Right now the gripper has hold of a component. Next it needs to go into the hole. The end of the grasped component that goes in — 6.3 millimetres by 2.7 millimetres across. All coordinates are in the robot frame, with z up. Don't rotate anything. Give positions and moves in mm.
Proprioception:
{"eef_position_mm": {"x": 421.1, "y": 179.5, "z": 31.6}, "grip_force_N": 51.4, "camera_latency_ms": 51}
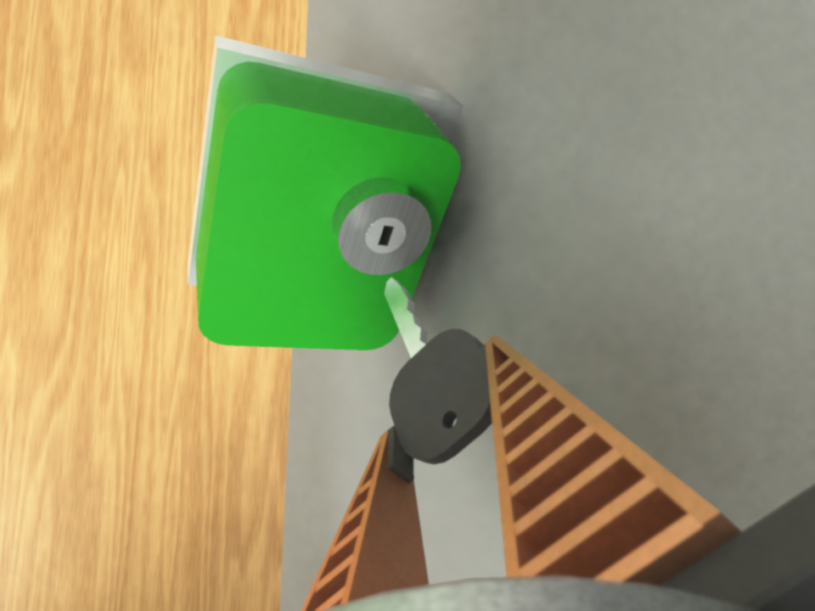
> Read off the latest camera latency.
51 ms
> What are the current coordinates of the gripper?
{"x": 421.1, "y": 179.5, "z": 31.6}
